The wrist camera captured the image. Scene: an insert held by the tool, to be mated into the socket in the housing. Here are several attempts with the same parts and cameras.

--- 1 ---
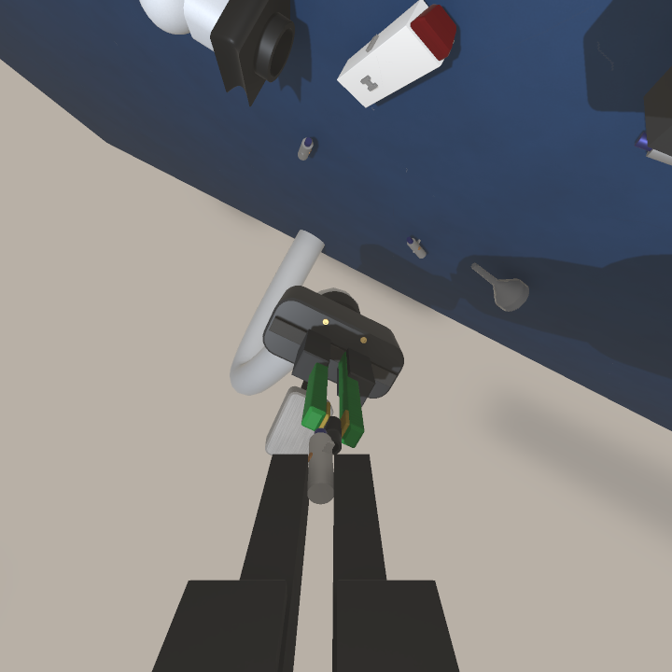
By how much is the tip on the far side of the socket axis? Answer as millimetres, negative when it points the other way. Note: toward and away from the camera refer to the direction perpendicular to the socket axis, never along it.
-9.3
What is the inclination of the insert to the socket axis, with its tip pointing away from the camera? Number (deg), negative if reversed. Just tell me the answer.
-5
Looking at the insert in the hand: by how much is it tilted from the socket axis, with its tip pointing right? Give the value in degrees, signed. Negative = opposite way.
-3
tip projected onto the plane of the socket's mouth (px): [320, 429]

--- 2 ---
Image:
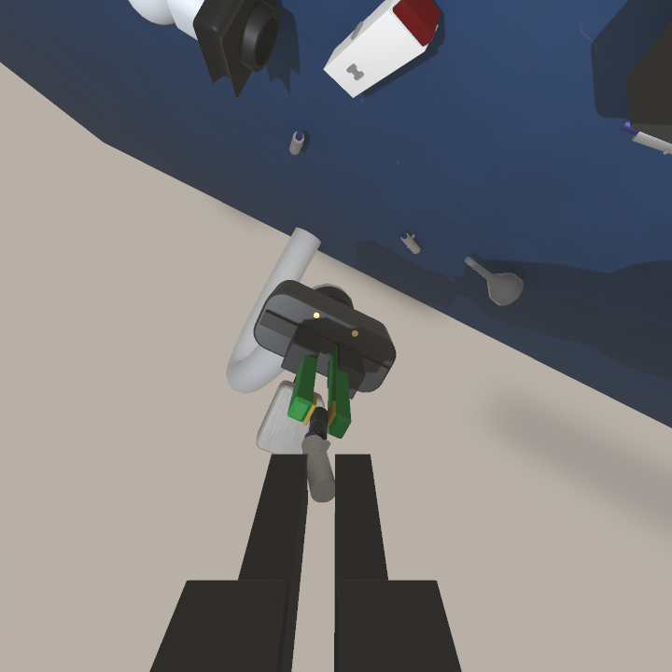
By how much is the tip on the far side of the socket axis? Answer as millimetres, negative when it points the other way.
-1.6
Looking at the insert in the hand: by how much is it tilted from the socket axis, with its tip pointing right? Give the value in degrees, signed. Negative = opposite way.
-11
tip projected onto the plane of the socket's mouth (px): [311, 433]

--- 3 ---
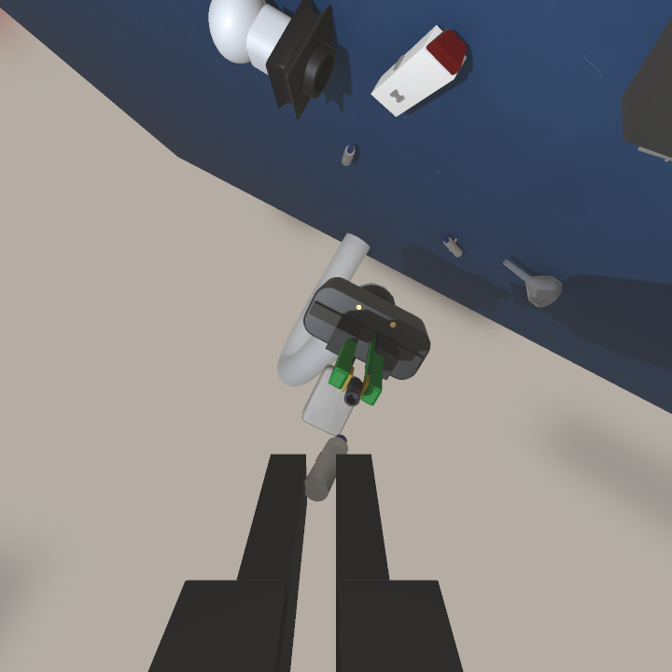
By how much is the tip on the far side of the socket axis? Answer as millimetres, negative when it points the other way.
+0.5
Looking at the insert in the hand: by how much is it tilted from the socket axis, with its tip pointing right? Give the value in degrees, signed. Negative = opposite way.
+8
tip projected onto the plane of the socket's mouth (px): [349, 399]
